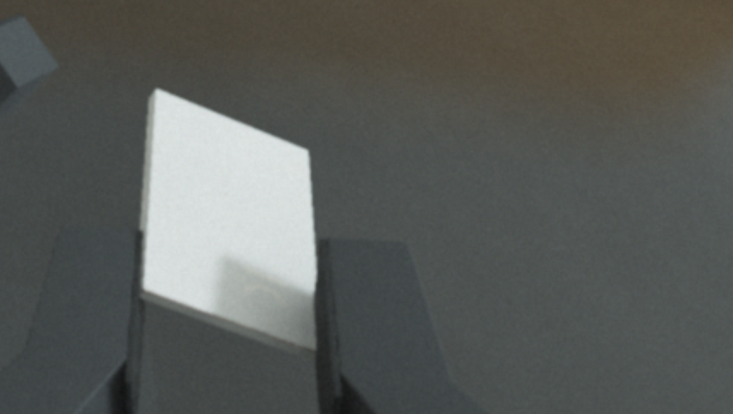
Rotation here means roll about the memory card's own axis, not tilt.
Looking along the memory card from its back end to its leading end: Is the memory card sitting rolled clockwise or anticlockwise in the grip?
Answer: Clockwise
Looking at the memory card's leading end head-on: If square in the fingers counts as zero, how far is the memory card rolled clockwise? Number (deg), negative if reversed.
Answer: -29
